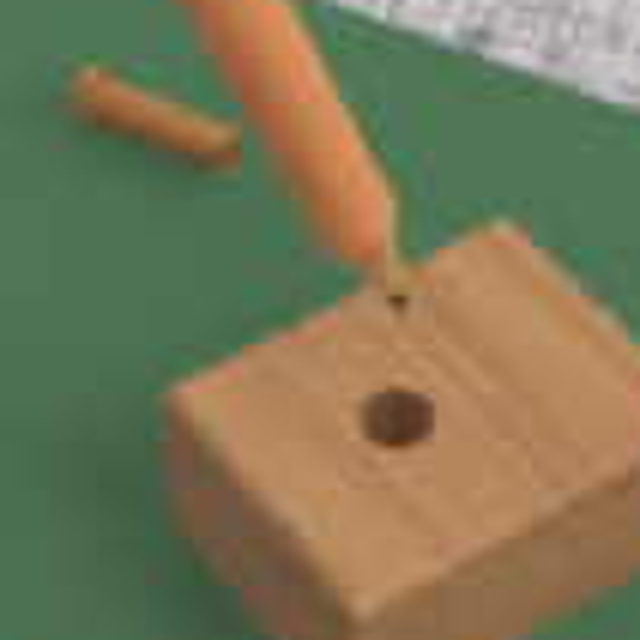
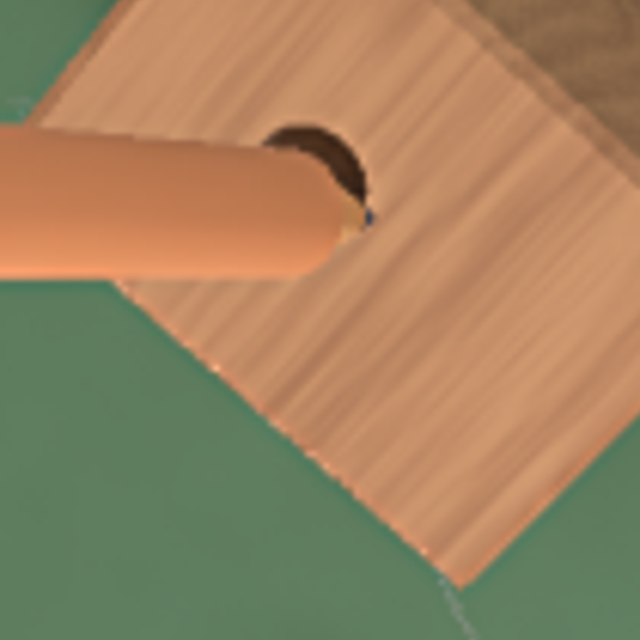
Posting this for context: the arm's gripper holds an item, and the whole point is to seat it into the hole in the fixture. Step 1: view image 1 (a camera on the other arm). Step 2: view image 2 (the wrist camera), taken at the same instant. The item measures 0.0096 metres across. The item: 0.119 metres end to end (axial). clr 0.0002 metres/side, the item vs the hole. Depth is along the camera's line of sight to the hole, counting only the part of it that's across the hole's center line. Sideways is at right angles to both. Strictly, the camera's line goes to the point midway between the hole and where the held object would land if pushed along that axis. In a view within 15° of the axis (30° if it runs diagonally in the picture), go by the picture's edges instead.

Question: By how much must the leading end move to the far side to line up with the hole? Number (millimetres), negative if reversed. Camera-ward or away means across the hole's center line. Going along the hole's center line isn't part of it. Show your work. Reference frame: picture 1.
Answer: Picture 1: leading end at (403,307), hole at (396,417)
Picture 2: leading end at (369,217), hole at (310,180)
Let g be the gap along the axis, d the offset away from picture 1's camera, and s the offset to the right in picture 1
s ≈ 0.2 mm
In picture 1 it looks 13.0 mm out along the axis: 0.68 g + 0.74 d = 13.0
In picture 2 it looks -1.2 mm out along the axis: 0.54 g - 0.69 d + 0.48 s = -1.2
Solving: g = 9.2 mm, d = 9.1 mm
=> -9.1
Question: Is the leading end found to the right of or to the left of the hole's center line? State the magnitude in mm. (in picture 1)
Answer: 0.2 mm right
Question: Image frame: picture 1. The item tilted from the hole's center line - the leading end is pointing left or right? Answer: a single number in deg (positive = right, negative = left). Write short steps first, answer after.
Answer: Leading end at (403,307)
30 mm back along its center line: (301,121)
If it were straight, that would be at (415,101)
The difference has a component of 113.9 px left
At about 9.11 px/mm, that's 113.9 / 9.11 = 12.5 mm
Its rear end leans asin(12.5 / 30) = 25° that way, so its leading end points right
=> +25
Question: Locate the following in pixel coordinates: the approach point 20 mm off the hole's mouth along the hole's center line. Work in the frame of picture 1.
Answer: (402,296)
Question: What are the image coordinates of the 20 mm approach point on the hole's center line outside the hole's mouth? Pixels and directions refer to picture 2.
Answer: (211,281)
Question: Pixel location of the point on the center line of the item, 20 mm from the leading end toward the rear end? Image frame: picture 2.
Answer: (248,211)
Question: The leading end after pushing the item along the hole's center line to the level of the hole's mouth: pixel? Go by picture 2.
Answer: (411,171)
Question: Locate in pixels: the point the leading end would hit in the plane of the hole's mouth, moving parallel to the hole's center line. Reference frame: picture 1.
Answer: (400,363)
